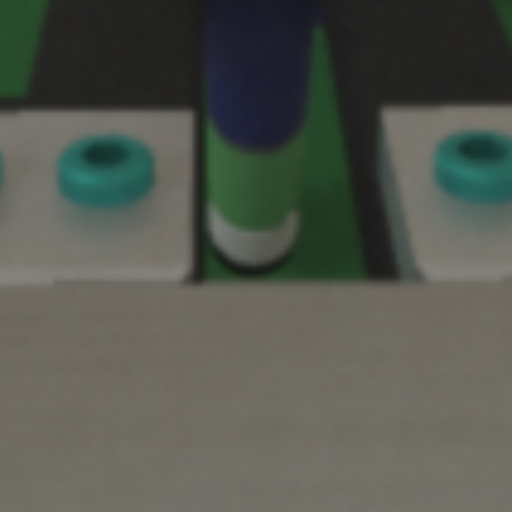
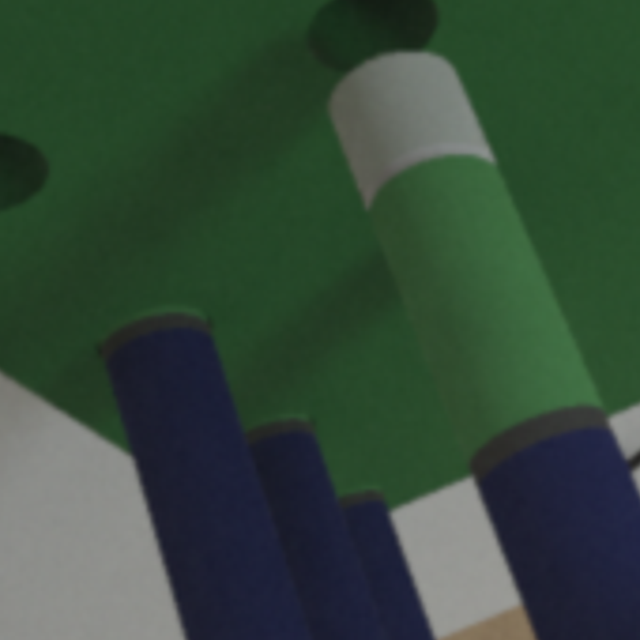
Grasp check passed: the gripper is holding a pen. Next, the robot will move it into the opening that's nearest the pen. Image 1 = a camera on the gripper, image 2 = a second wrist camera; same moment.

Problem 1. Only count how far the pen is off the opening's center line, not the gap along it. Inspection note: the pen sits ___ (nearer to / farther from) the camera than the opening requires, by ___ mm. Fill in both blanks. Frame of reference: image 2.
Nearer to, 1.3 mm
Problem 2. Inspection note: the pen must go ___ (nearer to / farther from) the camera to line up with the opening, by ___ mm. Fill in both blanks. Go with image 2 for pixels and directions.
Farther from, 1.3 mm
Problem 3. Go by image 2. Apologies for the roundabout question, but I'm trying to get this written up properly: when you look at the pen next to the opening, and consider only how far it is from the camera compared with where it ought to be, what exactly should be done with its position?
Move it farther from the camera
